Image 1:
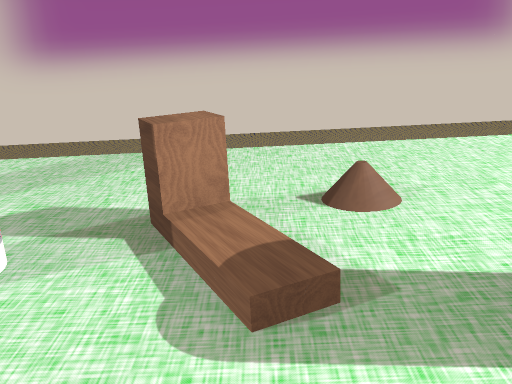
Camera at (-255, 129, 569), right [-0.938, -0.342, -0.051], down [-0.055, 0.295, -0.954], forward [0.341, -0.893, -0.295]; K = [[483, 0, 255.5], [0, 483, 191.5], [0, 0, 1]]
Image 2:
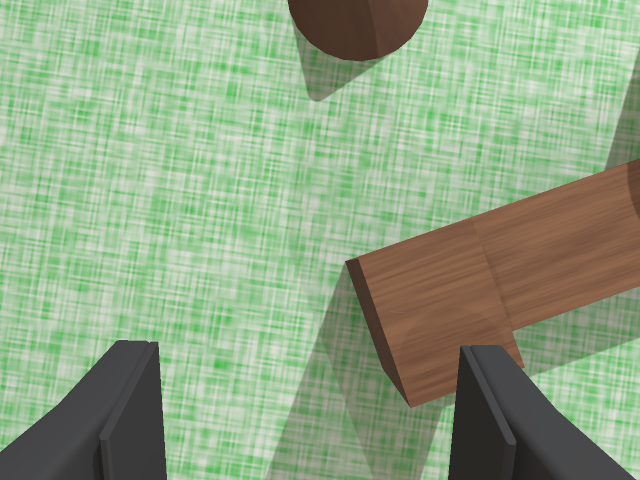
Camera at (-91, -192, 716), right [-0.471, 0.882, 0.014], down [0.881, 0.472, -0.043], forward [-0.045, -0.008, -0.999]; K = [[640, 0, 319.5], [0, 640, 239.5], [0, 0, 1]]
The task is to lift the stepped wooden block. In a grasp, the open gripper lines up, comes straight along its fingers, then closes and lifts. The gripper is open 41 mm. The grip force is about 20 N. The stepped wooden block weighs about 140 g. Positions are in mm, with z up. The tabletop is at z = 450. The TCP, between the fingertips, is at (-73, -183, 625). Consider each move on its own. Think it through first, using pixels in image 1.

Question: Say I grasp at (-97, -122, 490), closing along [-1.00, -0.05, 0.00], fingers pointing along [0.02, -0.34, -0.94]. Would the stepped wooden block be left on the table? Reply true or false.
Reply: Open fingertips: (132, 180) and (191, 182)
Their height above the table: 40 mm
Way in: clear.
The fingers overlap it by 29 mm from their tips.
They only catch its edge, so the first finger pushes it aside.
Answer: true

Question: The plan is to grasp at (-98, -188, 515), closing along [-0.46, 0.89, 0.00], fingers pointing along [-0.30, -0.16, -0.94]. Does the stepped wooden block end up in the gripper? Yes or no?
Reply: Open fingertips: (205, 118) and (206, 127)
Their height above the table: 65 mm
Way in: a finger hits the stepped wooden block at (182, 116).
Answer: No
